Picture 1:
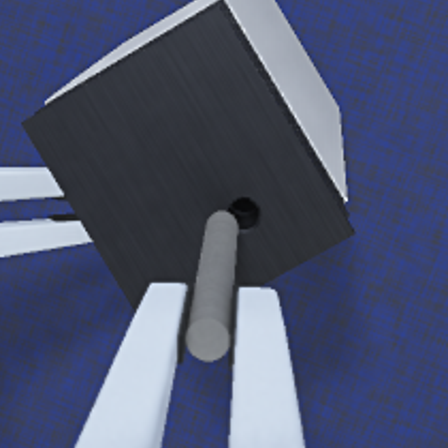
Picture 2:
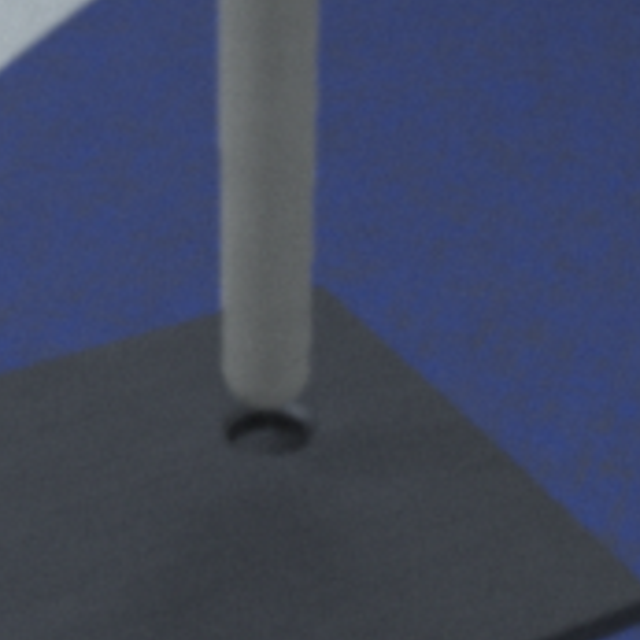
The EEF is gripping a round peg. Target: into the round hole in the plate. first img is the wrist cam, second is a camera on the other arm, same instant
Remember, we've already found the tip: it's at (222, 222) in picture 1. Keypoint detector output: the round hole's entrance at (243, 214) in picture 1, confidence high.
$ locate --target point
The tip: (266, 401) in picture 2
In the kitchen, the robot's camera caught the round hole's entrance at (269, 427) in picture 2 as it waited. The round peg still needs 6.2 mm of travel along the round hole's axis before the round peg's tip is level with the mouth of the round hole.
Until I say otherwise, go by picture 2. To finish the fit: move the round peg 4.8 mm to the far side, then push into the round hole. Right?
Yes. It's already straight, so go ahead.
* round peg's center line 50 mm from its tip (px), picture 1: (211, 308)
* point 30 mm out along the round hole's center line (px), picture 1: (240, 258)
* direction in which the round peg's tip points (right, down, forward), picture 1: [0.09, -0.08, 0.99]
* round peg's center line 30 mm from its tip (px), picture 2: (268, 88)
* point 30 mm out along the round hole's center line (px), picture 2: (270, 133)
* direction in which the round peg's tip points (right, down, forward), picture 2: [-0.04, 0.70, 0.71]
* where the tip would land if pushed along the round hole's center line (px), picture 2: (266, 457)
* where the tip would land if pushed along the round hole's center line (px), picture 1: (223, 214)
